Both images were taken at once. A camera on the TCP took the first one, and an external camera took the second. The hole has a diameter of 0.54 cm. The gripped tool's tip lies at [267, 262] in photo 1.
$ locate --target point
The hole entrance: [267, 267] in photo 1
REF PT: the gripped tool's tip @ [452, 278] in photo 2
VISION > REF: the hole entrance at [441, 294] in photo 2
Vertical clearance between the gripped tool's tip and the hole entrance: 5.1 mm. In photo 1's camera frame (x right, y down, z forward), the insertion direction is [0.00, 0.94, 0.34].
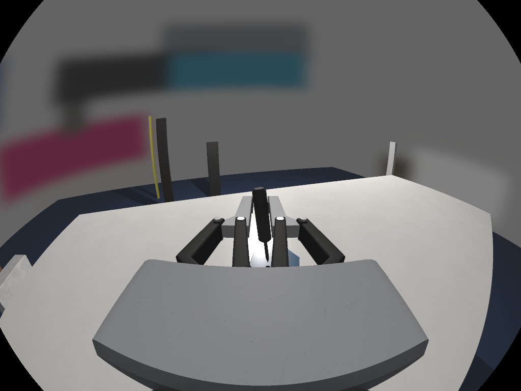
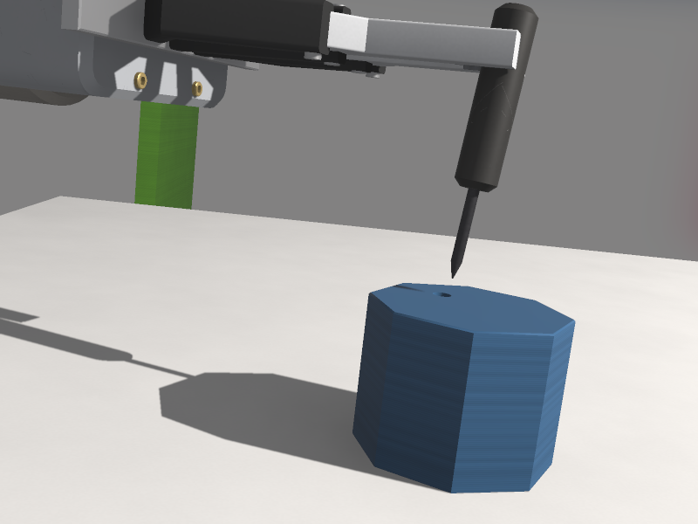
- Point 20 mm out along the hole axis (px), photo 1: [268, 252]
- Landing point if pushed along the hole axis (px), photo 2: [449, 295]

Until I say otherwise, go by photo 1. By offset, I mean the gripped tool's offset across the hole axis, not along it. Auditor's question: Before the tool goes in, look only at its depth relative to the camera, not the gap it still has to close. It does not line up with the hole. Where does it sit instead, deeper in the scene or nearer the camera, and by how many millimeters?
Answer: Deeper in the scene, 2.3 mm

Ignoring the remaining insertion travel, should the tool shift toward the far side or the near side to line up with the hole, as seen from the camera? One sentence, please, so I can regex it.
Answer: It should shift toward the near side.

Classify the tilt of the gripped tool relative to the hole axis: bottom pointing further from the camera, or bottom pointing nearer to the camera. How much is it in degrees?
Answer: Nearer, 4°

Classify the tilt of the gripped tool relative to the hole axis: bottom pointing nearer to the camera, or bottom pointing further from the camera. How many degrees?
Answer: Nearer, 4°
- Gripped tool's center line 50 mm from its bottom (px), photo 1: [262, 217]
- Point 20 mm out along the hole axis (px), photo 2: [451, 225]
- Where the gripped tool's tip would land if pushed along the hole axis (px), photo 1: [267, 265]

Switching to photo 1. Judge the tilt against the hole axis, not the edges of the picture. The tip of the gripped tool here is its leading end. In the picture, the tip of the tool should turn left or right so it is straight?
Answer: left

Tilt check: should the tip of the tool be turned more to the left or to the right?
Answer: left
